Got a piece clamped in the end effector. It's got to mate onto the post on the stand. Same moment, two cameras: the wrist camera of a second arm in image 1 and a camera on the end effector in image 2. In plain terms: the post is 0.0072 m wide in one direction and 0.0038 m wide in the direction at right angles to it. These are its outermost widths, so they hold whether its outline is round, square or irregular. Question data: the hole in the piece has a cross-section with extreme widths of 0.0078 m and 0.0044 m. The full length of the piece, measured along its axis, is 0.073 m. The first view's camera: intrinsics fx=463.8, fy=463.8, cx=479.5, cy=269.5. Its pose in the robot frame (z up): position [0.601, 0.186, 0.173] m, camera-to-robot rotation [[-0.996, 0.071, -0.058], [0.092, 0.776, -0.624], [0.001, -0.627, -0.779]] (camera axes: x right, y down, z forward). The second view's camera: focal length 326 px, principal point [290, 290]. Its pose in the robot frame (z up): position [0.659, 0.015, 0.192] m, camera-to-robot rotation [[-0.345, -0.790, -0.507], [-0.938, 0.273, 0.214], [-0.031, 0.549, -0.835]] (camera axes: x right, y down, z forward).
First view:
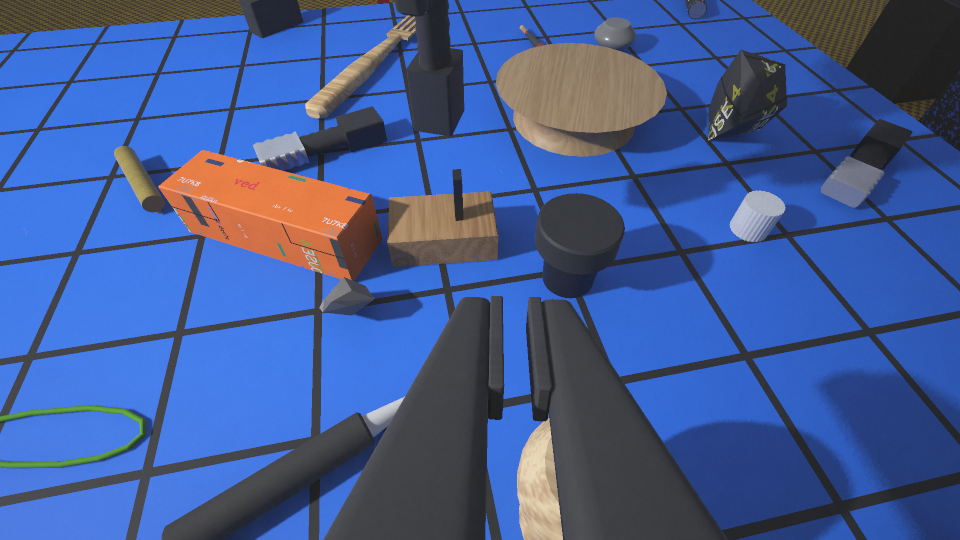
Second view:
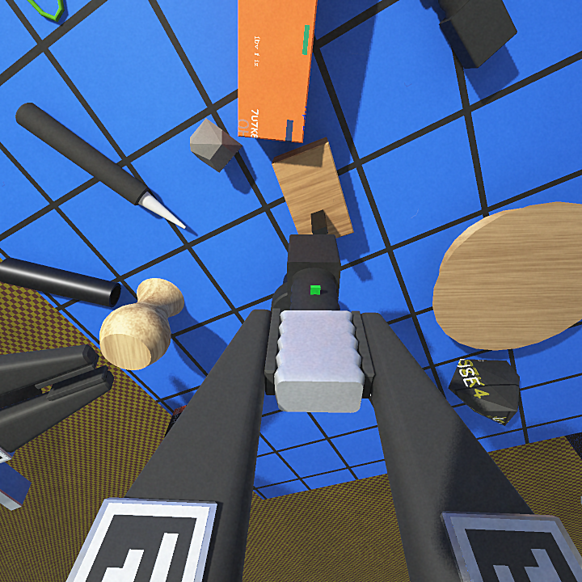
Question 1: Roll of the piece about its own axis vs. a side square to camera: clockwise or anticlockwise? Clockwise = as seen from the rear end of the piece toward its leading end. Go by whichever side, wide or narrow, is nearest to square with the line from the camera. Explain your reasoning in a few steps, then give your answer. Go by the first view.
Across its leading end, its midline runs from [421, 117] to [458, 123]
Square to the camera, that would run from [420, 121] to [459, 119]
So it's rolled about 20° clockwise
Final answer: clockwise
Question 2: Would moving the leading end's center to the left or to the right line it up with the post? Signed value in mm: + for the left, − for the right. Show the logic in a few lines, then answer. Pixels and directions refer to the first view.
Leading end at [439, 120], post at [457, 174]
Gap along the axis ≈ 28.9 mm
Pushed straight on, it lands at [444, 179]
Its miss has a component of 13.1 px to the left
Scale that way ≈ 2.33 px/mm
Offset = 13.1 / 2.33 = 5.6 mm
Final answer: -5.6
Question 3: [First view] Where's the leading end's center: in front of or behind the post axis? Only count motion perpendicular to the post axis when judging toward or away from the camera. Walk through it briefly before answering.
The first view: leading end at [439, 120], post at [457, 174]
The second view: leading end at [311, 250], post at [320, 232]
Let g be the gap along the axis, d the offset away from the first view's camera, and s the offset to the right in the first view
s ≈ -5.6 mm
In the first view it looks 20.3 mm out along the axis: 0.77 g + 0.64 d + 0.01 s = 20.3
In the second view it looks -4.0 mm across the axis (right is positive): 0.98 d + 0.19 s = -4.0
Solving: g = 28.9 mm, d = -3.0 mm
Final answer: in front
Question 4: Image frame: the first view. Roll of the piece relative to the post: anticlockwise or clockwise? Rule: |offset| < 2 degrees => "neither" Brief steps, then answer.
Across its leading end, its midline runs from [421, 117] to [458, 123]
Matched to the post, that would run from [420, 121] to [459, 119]
So it's rolled about 19° clockwise
Final answer: clockwise
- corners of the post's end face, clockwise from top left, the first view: [452, 169], [460, 168], [462, 179], [453, 180]
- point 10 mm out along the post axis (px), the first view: [456, 155]
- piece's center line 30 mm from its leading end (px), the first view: [433, 39]
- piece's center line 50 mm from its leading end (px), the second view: [316, 331]
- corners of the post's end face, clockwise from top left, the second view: [311, 231], [325, 226], [328, 233], [314, 238]
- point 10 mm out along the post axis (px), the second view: [320, 241]
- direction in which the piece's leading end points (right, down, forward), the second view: [0.03, -0.55, 0.83]
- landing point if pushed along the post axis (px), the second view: [310, 224]
